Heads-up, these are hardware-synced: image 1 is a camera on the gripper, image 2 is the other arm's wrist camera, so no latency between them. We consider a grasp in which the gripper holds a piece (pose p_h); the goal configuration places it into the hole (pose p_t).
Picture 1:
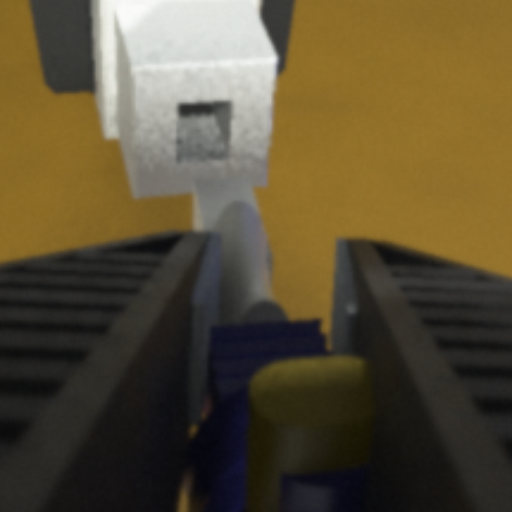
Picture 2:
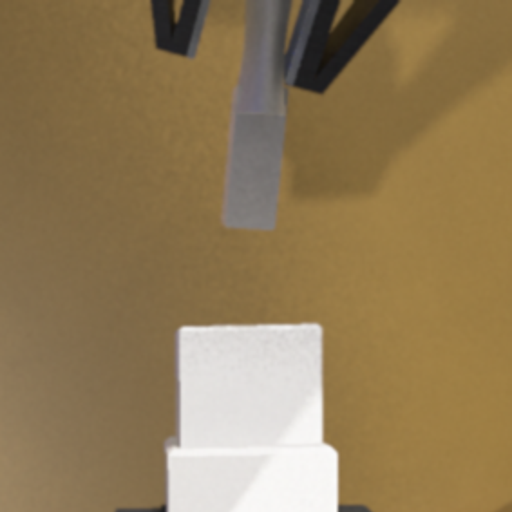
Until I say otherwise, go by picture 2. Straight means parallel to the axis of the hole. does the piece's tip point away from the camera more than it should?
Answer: yes
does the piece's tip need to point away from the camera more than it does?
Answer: no
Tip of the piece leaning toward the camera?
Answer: No
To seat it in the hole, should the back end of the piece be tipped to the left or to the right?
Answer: left
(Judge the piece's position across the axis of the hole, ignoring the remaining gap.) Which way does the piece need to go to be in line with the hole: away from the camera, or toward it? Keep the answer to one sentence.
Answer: It needs to go toward the camera.
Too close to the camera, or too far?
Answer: Too far.
